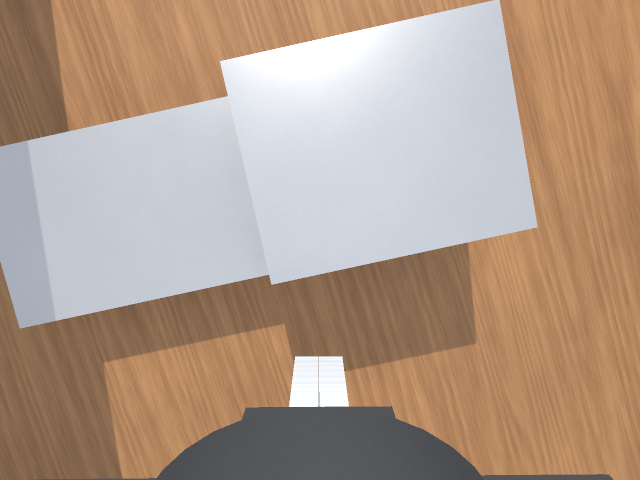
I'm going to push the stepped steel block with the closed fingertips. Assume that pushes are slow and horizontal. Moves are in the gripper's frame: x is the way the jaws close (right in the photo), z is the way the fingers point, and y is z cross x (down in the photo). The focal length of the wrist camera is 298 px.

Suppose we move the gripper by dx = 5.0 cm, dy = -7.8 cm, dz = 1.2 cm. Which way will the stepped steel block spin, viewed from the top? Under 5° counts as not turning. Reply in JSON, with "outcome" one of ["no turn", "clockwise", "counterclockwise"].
{"outcome": "counterclockwise"}

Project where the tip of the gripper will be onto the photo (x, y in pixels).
(471, 136)

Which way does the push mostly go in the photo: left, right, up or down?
up

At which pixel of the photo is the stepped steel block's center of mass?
(278, 182)
